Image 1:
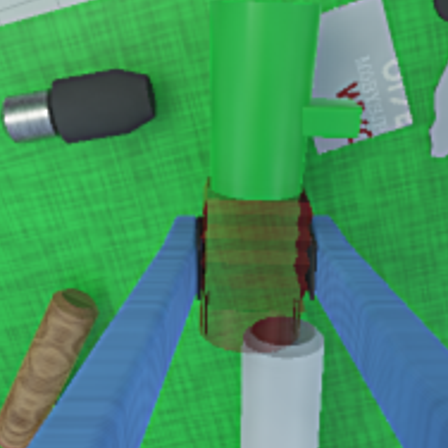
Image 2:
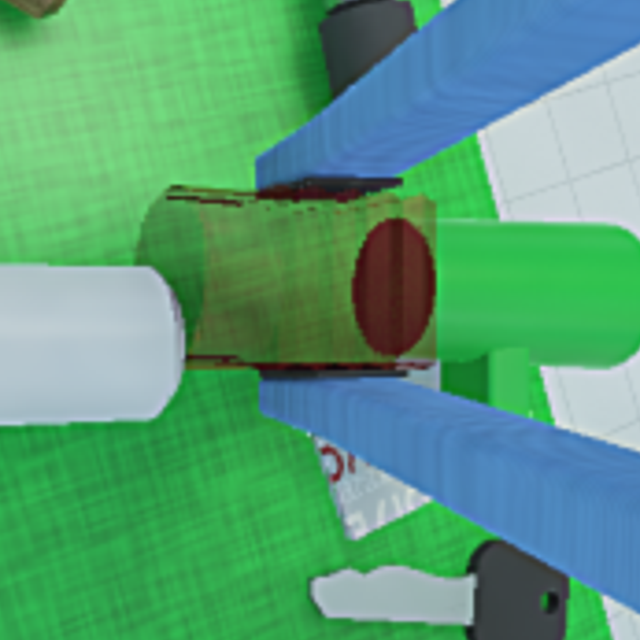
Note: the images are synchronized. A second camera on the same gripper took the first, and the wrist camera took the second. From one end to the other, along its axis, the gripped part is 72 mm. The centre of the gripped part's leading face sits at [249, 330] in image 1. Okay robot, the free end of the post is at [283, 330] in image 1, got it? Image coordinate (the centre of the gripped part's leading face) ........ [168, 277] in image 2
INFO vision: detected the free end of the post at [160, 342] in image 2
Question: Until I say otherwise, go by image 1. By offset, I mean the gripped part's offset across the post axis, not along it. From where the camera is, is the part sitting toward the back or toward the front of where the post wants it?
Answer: front
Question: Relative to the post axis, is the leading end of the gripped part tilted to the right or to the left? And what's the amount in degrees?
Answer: 1° left
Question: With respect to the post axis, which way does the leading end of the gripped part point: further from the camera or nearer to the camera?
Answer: Nearer
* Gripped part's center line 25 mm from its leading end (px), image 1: [254, 228]
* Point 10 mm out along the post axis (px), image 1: [285, 291]
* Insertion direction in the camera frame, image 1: [0.00, 0.93, 0.37]
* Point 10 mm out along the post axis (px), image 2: [231, 341]
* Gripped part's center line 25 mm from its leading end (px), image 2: [335, 284]
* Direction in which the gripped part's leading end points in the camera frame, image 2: [-0.91, -0.03, -0.41]
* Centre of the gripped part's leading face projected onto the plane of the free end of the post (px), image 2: [163, 277]
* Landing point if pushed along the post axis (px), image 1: [249, 333]
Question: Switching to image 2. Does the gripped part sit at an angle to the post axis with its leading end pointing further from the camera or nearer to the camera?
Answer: Nearer
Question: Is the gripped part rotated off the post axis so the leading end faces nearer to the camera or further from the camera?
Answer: Nearer
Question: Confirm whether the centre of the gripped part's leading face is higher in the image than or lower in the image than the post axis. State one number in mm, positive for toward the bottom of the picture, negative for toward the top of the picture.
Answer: -8
